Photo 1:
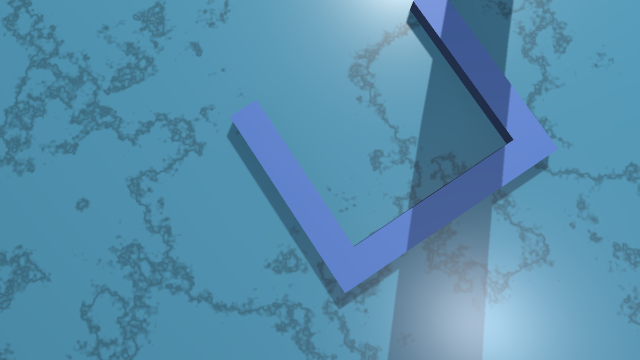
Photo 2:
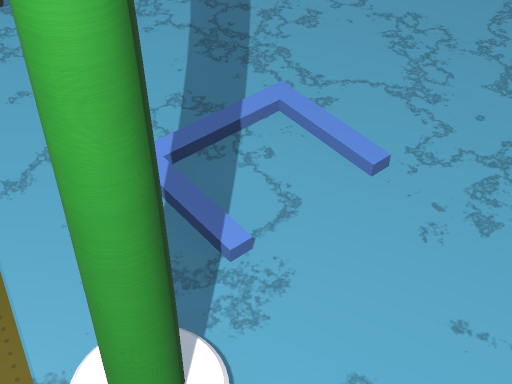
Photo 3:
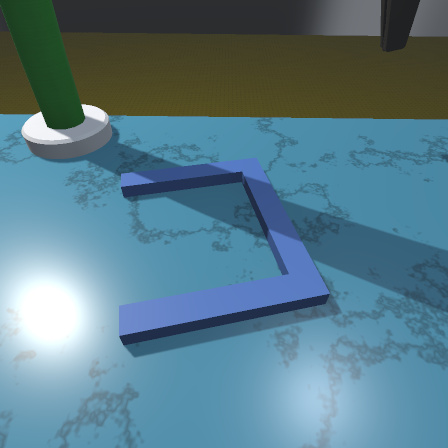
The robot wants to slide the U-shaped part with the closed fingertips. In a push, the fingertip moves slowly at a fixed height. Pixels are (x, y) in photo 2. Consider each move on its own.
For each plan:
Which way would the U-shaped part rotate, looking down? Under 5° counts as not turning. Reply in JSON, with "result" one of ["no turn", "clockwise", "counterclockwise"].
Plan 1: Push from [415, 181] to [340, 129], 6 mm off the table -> {"result": "counterclockwise"}
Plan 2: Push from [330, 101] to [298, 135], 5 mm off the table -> {"result": "clockwise"}
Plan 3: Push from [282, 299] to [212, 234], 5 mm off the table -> {"result": "clockwise"}
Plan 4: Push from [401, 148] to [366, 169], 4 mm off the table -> {"result": "clockwise"}
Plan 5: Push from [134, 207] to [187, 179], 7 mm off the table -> {"result": "no turn"}
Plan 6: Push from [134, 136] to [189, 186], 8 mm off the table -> {"result": "counterclockwise"}
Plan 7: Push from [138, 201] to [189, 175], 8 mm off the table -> {"result": "no turn"}
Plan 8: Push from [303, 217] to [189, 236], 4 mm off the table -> {"result": "clockwise"}
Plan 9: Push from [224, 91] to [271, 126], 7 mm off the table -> {"result": "clockwise"}
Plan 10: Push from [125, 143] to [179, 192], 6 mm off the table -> {"result": "counterclockwise"}
